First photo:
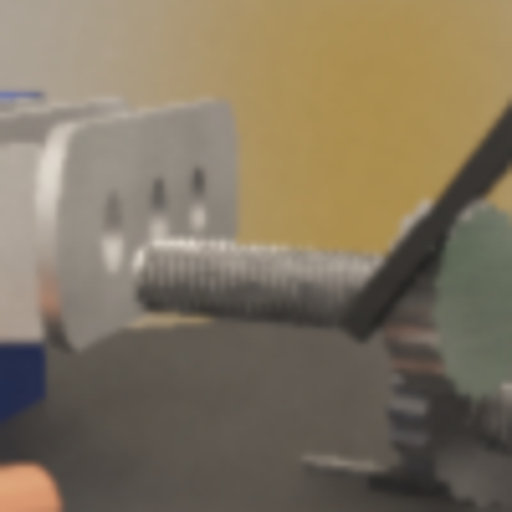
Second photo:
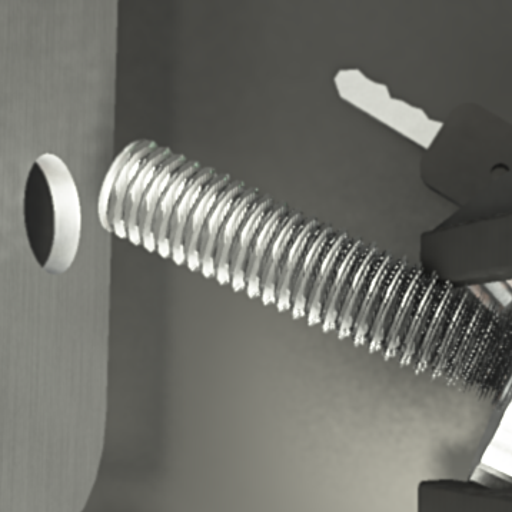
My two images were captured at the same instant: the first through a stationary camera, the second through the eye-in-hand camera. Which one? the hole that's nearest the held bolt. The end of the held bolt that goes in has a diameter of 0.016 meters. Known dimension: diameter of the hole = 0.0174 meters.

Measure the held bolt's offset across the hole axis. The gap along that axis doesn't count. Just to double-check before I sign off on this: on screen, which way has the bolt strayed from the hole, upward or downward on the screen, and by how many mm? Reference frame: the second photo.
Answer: Upward, 4.4 mm
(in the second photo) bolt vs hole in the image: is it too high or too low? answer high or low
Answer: high
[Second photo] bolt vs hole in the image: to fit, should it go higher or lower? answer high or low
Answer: low
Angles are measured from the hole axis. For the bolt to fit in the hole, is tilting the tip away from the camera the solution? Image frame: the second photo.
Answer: No
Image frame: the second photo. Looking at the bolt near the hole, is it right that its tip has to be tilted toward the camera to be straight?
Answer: Yes
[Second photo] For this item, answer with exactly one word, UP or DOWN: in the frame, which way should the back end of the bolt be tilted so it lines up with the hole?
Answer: UP
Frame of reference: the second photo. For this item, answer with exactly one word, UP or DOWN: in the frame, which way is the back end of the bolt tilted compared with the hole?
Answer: DOWN
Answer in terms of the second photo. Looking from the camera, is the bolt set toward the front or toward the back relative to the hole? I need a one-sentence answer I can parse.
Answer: It is set toward the back.
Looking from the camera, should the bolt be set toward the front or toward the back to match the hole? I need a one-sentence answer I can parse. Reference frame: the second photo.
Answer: It should be set toward the front.
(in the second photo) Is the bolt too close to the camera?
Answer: No.
